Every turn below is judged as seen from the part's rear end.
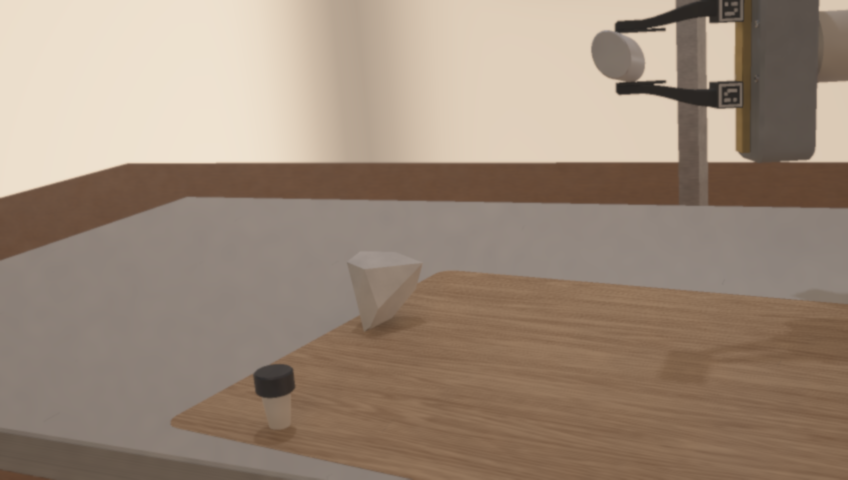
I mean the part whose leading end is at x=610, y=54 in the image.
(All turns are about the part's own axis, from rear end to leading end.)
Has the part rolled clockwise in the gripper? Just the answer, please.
Yes
